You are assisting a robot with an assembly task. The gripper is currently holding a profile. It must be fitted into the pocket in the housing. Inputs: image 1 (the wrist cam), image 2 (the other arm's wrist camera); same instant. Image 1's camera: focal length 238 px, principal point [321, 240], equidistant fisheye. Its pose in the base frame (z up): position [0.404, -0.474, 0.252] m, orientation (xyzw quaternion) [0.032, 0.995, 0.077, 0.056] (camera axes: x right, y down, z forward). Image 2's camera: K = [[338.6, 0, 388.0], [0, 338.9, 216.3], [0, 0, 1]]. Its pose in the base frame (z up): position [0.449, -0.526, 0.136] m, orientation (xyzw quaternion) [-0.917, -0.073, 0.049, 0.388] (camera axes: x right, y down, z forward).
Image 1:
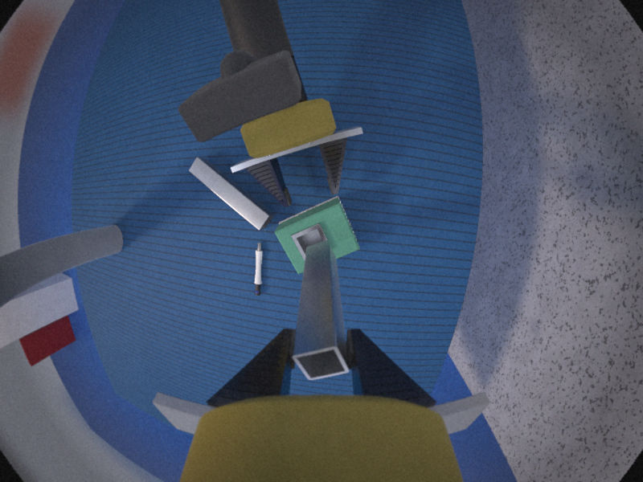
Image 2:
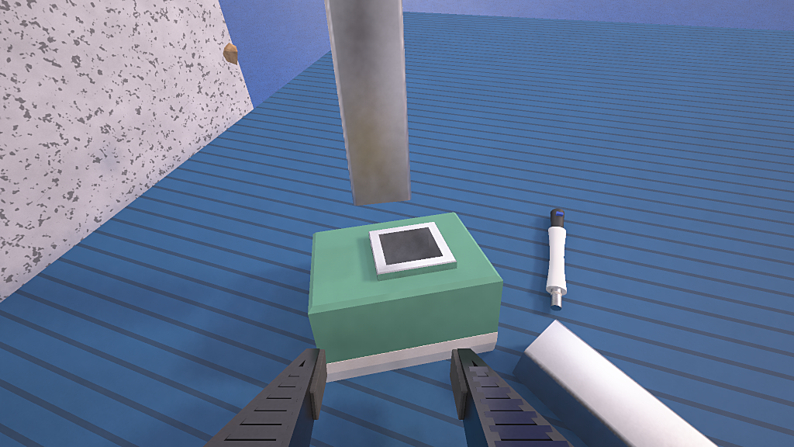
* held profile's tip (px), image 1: [321, 253]
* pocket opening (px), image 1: [311, 243]
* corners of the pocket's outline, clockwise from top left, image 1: [296, 238], [317, 228], [326, 248], [306, 256]
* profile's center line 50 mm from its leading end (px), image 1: [321, 286]
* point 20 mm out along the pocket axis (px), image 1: [310, 252]
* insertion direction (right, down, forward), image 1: [0.00, -0.38, 0.92]
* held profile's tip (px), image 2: [380, 190]
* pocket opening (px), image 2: [408, 244]
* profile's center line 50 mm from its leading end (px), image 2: [366, 34]
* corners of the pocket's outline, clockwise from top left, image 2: [378, 234], [428, 227], [443, 256], [386, 265]
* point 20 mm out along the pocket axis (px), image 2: [406, 198]
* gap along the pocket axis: 22.9 mm
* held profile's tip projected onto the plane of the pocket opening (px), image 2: [385, 242]
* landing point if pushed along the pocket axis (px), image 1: [321, 242]

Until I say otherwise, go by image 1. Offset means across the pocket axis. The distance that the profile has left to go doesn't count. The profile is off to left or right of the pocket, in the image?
Right

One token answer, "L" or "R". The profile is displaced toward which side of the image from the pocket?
R

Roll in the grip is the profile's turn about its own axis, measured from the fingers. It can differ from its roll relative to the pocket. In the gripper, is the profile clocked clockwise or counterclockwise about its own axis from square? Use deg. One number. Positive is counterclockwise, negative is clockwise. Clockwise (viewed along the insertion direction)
20

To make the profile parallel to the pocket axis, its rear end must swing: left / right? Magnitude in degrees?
0°

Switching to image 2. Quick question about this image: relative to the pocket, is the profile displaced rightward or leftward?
It's displaced leftward.

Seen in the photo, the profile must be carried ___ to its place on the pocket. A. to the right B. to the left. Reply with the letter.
A
